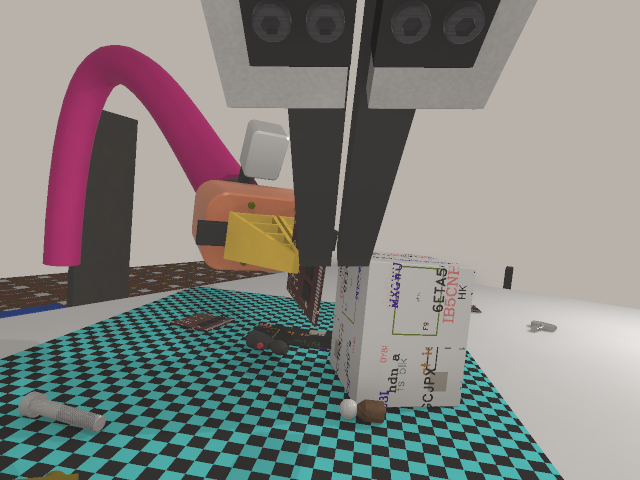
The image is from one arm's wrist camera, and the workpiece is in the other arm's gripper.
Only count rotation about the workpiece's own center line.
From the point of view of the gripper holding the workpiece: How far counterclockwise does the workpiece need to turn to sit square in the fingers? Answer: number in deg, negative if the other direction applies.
+4

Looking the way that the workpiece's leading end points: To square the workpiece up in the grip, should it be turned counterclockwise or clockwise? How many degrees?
counterclockwise, 4 deg

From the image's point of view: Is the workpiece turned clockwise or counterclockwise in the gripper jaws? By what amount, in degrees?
counterclockwise, 4 deg

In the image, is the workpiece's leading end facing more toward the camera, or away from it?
toward

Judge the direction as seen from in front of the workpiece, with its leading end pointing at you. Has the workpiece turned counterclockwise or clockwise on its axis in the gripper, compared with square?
counterclockwise
